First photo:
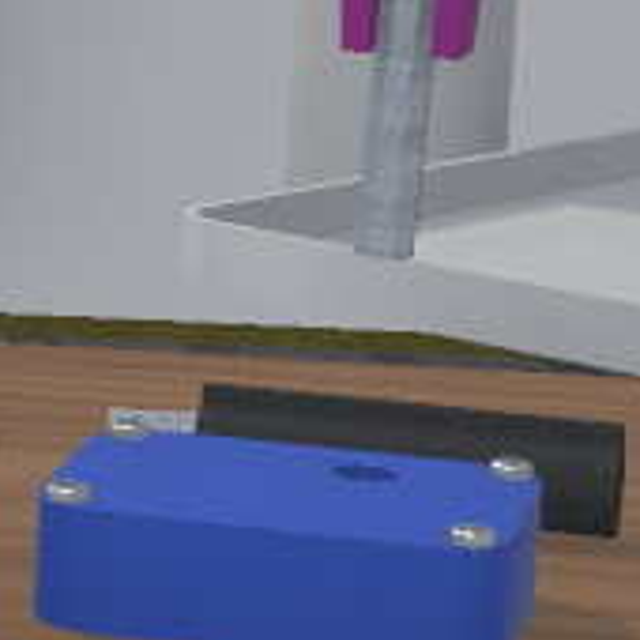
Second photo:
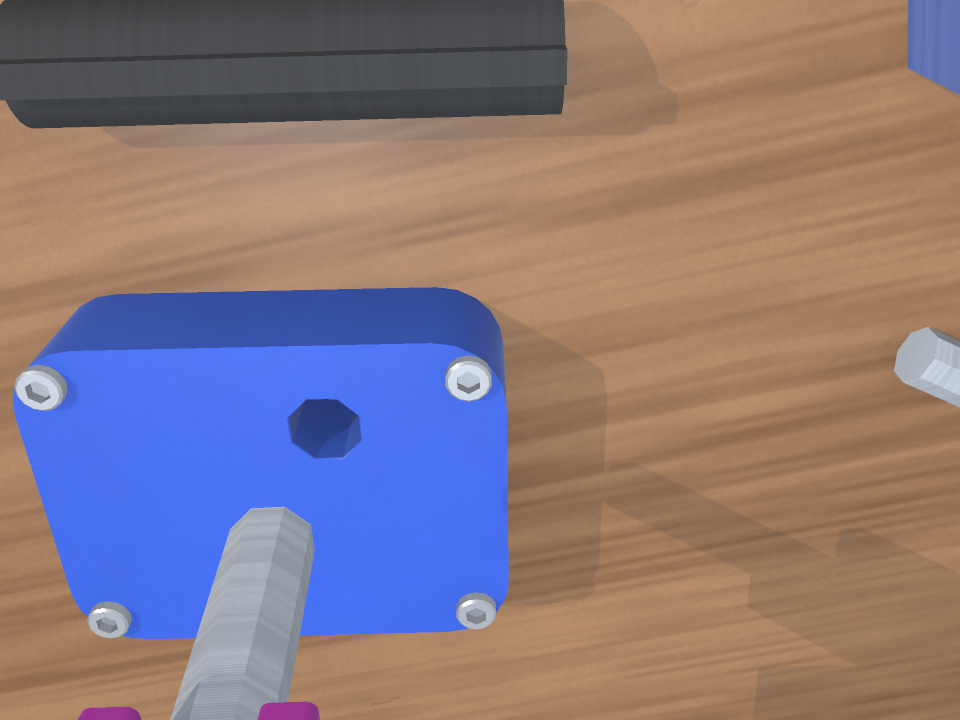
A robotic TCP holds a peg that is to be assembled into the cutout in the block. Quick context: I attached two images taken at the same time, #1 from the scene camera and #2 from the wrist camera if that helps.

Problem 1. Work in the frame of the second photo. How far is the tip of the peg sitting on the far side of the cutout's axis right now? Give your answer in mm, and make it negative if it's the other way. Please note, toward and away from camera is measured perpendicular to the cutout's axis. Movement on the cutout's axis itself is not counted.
-7
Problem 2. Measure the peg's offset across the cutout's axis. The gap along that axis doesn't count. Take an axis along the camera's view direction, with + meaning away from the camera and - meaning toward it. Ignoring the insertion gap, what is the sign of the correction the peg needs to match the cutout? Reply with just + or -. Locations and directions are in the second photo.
+
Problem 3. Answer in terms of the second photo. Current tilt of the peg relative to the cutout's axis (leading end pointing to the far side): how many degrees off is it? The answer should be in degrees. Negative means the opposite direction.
2.6
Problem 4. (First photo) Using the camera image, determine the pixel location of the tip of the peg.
(382, 254)
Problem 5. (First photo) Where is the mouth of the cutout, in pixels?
(365, 472)
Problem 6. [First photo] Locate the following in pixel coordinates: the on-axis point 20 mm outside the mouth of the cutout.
(373, 348)
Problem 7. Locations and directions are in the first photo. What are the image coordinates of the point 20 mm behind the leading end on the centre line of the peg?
(396, 130)
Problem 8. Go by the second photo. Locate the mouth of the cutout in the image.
(325, 429)
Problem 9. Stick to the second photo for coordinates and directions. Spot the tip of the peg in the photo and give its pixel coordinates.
(272, 539)
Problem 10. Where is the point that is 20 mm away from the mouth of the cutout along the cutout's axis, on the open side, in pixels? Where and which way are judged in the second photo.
(303, 513)
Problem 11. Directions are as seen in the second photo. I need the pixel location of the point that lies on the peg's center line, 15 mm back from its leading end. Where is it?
(249, 633)
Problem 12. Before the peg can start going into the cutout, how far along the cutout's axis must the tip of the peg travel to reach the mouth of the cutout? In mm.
34 mm
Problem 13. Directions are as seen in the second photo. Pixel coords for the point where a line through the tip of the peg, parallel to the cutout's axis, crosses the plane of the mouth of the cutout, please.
(317, 389)
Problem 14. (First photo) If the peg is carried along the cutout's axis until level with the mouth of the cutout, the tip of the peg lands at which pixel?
(370, 462)
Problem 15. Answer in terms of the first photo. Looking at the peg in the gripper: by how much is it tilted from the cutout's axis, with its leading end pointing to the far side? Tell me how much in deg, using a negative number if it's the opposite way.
-1.6
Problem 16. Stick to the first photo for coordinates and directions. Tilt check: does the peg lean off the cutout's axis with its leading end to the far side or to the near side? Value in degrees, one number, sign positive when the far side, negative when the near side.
-1.6
